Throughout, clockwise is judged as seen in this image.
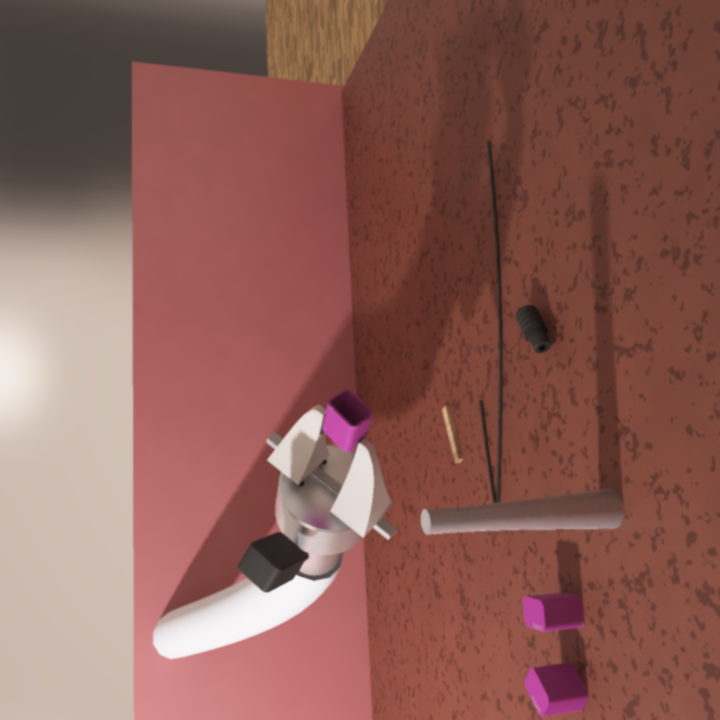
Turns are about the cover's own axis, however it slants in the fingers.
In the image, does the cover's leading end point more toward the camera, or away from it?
toward
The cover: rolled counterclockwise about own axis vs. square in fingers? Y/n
no
